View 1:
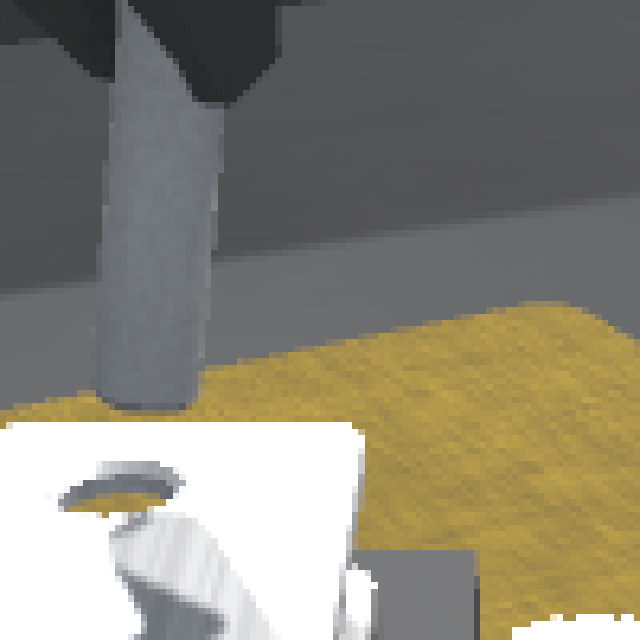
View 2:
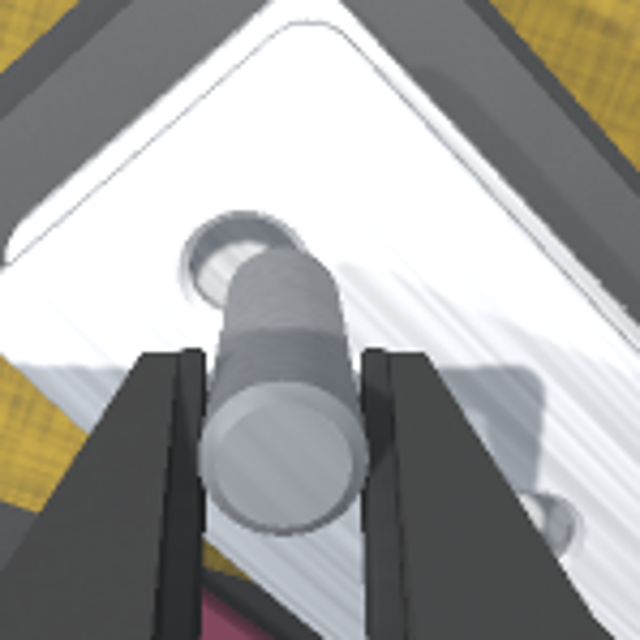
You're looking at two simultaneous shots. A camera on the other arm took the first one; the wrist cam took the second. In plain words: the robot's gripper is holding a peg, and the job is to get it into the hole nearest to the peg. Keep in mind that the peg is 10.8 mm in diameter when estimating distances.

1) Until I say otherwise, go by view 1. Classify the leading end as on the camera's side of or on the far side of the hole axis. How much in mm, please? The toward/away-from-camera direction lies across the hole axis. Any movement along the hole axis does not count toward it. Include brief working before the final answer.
View 1: leading end at [143, 402], hole at [115, 487]
View 2: leading end at [282, 299], hole at [245, 272]
Let g be the gap along the axis, d the offset away from view 1's camera, and s the offset to the right in view 1
s ≈ 3.5 mm
In view 1 it looks 7.9 mm out along the axis: 0.92 g + 0.4 d = 7.9
In view 2 it looks 3.7 mm across the axis (right is positive): -0.84 d + 0.55 s = 3.7
Solving: g = 9.5 mm, d = -2.1 mm
=> camera's side, 2.1 mm
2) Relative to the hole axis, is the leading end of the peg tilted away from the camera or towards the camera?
towards
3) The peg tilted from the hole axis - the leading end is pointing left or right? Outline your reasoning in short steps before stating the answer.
Leading end at [143, 402]
30 mm back along its center line: [169, 97]
If it were straight, that would be at [118, 105]
The difference has a component of 51.6 px right
At about 10.57 px/mm, that's 51.6 / 10.57 = 4.9 mm
Its tail end leans asin(4.9 / 30) = 9° that way, so its leading end points left
=> left
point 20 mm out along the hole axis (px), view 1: [98, 297]
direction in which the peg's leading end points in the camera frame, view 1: [-0.08, 0.98, 0.17]
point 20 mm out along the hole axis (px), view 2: [239, 364]
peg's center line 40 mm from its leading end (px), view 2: [283, 440]
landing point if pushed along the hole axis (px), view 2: [282, 259]
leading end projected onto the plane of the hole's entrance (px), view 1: [151, 492]
